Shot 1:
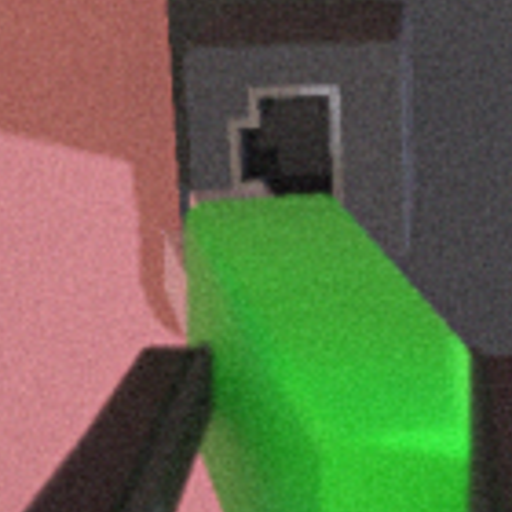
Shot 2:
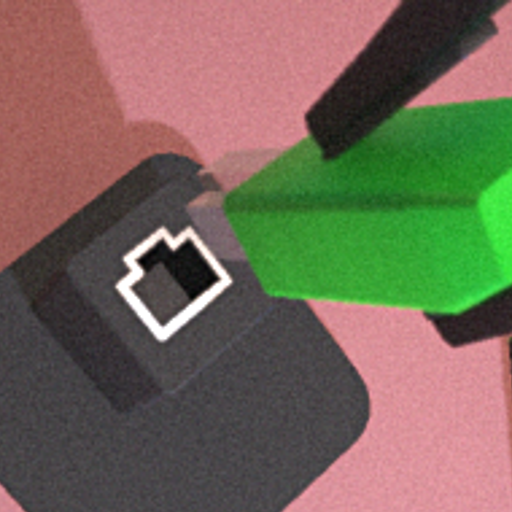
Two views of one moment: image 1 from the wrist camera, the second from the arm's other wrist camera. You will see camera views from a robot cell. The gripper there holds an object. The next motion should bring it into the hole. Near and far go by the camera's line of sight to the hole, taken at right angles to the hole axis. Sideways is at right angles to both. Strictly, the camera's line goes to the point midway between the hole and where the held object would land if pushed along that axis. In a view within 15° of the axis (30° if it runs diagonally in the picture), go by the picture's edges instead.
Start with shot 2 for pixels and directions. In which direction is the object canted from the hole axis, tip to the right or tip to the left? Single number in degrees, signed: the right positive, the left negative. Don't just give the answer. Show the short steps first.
Tip at (234, 206)
30 mm back along its center line: (385, 205)
If it were straight, that would be at (337, 117)
The difference has a component of 54.2 px to the right
At about 9.34 px/mm, that's 54.2 / 9.34 = 5.8 mm
Its tail end leans asin(5.8 / 30) = 11° that way, so its tip points to the left
=> -11

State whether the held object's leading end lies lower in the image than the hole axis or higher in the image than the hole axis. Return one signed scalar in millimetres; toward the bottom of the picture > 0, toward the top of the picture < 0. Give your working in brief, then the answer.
Tip at (234, 206), hole at (175, 283)
Gap along the axis ≈ 31.9 mm
Pushed straight in, it lands at (160, 270)
Its miss has a component of 11.0 px toward the top of the picture
Scale that way ≈ 7.13 px/mm
Offset = 11.0 / 7.13 = 1.5 mm
=> -1.5

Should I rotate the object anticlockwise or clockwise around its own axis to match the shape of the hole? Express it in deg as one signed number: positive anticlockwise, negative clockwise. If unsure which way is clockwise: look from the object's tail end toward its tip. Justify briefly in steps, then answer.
Across its tip, its midline runs from (216, 171) to (251, 240)
Matched to the hole, that would run from (214, 172) to (252, 239)
So it's rolled about 3° clockwise
=> +3

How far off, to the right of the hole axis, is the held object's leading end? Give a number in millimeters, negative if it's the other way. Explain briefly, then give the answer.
Tip at (234, 206), hole at (175, 283)
Gap along the axis ≈ 31.9 mm
Pushed straight in, it lands at (160, 270)
Its miss has a component of 15.6 px to the left
Scale that way ≈ 6.86 px/mm
Offset = 15.6 / 6.86 = 2.3 mm
=> -2.3

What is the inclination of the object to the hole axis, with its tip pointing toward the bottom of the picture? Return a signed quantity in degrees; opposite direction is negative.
-14

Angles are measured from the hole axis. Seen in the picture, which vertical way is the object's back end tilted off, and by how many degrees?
Down, 14°
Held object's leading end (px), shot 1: (228, 254)
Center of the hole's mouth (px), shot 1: (296, 154)
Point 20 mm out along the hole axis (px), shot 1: (275, 207)
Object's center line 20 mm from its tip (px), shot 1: (275, 335)
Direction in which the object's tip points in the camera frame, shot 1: [-0.29, -0.24, 0.93]
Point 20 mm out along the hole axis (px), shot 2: (220, 247)
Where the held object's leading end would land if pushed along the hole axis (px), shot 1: (271, 160)

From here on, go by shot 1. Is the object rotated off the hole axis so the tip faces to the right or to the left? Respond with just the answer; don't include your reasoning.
Left
